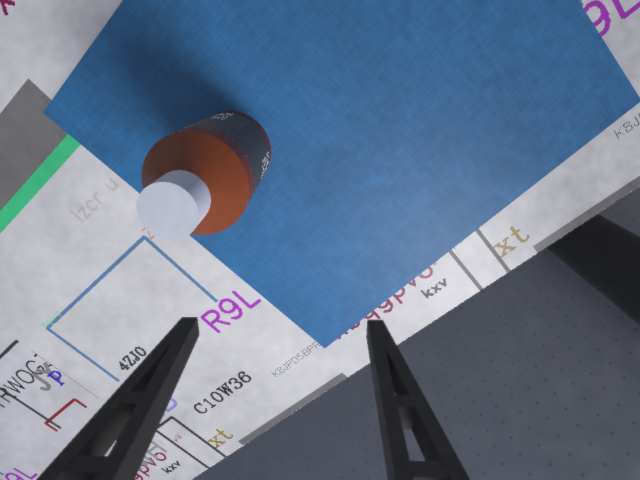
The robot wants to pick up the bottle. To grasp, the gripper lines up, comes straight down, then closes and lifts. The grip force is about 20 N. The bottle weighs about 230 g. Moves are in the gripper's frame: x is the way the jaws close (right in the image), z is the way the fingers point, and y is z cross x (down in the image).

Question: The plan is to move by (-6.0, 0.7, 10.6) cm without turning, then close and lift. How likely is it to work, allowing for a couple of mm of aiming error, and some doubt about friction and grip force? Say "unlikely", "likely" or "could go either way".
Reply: could go either way
